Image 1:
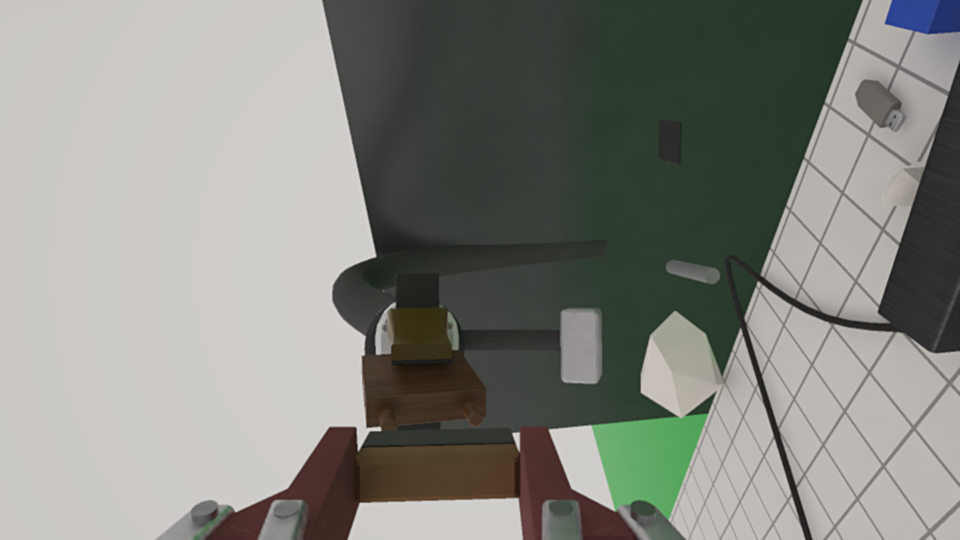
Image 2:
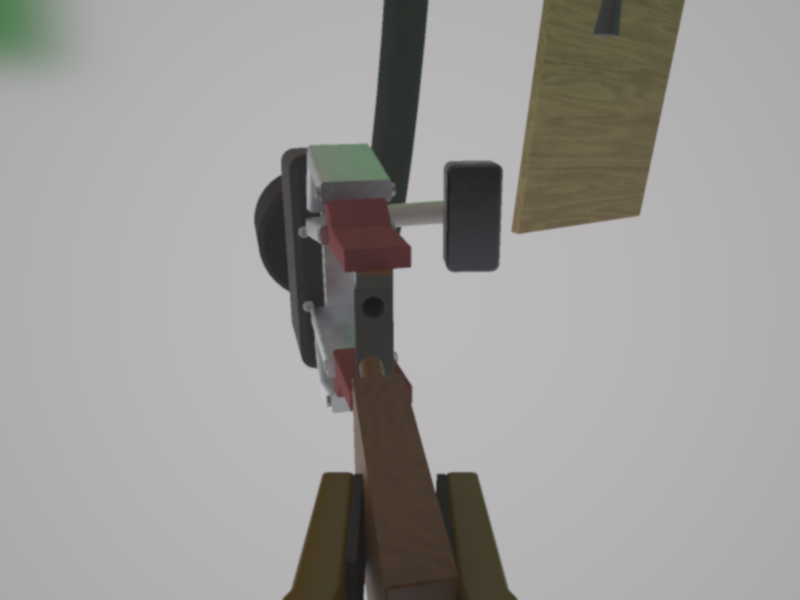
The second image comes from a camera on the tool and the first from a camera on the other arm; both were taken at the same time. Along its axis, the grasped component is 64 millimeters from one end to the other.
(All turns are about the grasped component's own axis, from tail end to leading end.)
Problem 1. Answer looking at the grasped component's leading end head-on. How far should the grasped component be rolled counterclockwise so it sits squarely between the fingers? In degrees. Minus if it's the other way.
-1
